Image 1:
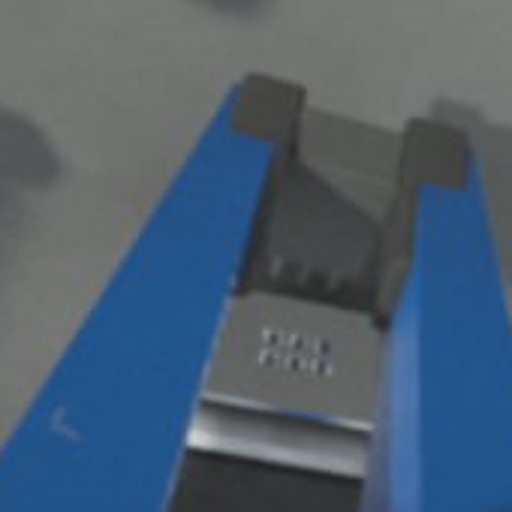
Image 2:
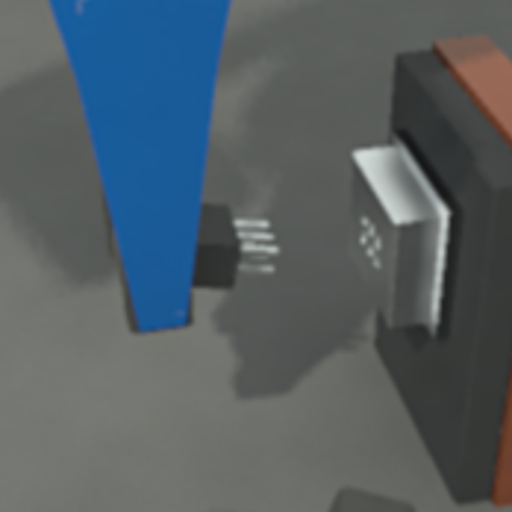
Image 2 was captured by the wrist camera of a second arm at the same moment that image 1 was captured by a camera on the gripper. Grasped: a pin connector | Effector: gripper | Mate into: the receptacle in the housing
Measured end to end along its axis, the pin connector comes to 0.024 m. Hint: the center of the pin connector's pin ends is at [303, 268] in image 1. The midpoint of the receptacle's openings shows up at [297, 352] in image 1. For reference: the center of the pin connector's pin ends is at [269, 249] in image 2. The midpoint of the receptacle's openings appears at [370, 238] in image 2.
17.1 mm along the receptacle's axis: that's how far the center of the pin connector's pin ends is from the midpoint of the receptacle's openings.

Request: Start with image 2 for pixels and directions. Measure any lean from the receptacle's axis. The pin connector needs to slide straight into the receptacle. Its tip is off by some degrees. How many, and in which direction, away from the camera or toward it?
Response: 5 degrees, away from the camera.
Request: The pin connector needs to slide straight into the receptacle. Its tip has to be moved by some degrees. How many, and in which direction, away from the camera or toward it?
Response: 5 degrees, toward the camera.
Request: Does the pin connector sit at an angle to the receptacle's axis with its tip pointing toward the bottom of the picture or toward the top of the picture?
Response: Down
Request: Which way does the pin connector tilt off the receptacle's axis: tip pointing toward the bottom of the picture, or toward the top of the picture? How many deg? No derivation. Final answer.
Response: Down, 10°
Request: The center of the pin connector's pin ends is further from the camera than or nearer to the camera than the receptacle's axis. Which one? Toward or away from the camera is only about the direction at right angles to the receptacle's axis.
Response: Nearer
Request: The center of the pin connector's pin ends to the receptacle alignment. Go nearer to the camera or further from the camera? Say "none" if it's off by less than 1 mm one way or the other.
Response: Further
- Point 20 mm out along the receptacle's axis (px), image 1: [333, 244]
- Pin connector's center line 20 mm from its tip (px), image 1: [343, 166]
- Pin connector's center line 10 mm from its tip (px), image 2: [207, 245]
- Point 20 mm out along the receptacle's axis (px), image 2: [247, 254]
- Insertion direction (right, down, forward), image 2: [0.98, -0.14, 0.15]
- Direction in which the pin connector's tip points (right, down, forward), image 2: [0.97, 0.03, 0.25]
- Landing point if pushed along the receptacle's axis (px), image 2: [376, 235]
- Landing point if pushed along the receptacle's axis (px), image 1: [274, 361]
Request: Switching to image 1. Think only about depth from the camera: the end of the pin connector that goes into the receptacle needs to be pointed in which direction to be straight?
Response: Toward the camera
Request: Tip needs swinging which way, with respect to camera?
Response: Toward the camera.
